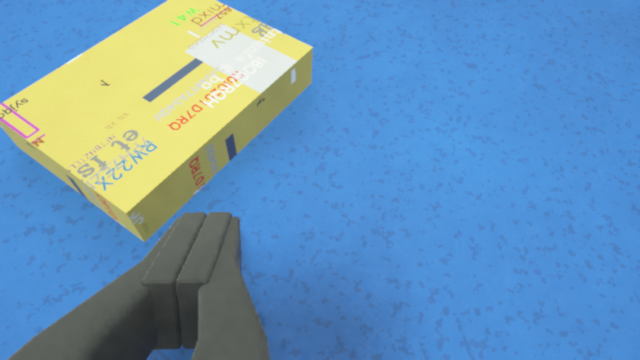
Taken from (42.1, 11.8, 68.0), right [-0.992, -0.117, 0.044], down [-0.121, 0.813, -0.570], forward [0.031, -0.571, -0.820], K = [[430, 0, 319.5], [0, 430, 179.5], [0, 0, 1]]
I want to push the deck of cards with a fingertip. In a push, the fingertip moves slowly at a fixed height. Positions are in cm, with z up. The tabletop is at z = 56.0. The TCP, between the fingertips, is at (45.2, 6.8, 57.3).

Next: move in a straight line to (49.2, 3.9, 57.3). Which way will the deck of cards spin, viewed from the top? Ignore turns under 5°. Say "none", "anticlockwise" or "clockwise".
clockwise
